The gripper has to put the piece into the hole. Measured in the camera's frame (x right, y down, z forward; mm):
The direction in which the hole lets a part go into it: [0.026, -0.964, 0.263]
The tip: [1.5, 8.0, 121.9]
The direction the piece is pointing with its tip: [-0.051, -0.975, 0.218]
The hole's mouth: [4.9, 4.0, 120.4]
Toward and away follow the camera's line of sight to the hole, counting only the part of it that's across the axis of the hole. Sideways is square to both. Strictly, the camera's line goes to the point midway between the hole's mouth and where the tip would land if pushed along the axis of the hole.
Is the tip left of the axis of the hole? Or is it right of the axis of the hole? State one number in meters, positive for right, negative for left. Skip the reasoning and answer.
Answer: -0.003

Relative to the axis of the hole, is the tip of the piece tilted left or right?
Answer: left

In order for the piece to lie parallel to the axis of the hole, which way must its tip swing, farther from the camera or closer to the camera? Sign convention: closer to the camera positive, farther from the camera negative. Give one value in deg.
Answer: -3

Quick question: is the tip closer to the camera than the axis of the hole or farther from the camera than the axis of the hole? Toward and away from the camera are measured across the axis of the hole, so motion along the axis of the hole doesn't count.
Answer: farther
